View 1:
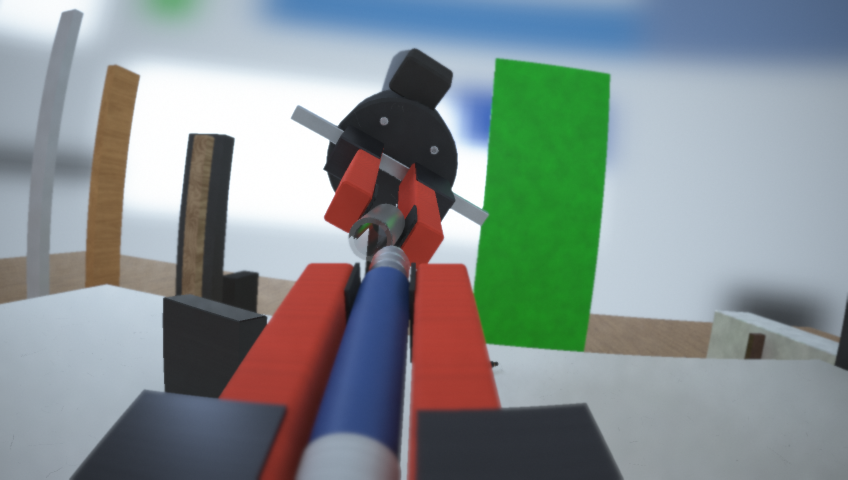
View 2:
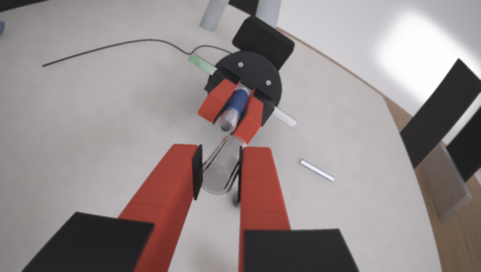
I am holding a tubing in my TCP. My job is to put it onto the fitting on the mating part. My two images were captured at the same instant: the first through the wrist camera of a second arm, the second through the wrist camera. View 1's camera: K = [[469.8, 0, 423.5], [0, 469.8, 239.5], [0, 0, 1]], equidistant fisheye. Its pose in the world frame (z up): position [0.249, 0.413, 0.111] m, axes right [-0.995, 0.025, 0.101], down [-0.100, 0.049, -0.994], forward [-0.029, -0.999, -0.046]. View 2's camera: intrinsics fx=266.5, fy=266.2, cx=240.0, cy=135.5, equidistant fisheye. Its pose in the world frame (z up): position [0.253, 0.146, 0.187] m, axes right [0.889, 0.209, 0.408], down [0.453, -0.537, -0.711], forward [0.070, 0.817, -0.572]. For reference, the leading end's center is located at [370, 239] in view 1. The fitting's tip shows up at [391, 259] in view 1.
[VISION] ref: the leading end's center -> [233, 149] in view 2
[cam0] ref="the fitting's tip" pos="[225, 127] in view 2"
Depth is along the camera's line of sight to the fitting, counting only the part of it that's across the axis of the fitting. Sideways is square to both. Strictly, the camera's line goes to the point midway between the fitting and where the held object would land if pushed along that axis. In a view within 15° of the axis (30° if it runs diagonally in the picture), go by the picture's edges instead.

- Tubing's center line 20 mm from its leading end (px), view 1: [380, 228]
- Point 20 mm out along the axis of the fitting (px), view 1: [395, 240]
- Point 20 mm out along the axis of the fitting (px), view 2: [219, 139]
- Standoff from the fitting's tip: 2.05 cm
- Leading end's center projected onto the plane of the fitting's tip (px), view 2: [238, 135]
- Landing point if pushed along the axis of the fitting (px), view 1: [362, 258]
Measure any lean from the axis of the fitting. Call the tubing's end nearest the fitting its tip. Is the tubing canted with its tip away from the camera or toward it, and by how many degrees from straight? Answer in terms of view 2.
Tip toward the camera, 3°
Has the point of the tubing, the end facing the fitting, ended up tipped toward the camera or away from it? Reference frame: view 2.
Toward the camera
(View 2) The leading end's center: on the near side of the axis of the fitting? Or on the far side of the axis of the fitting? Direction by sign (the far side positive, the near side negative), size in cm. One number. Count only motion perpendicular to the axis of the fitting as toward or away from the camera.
0.15
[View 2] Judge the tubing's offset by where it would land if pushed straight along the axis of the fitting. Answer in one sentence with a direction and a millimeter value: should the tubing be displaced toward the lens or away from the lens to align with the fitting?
It should be displaced 1.5 mm toward the lens.
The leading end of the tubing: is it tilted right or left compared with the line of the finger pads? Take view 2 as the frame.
Right
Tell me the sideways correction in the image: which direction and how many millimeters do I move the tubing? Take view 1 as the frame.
Right, 8.4 mm
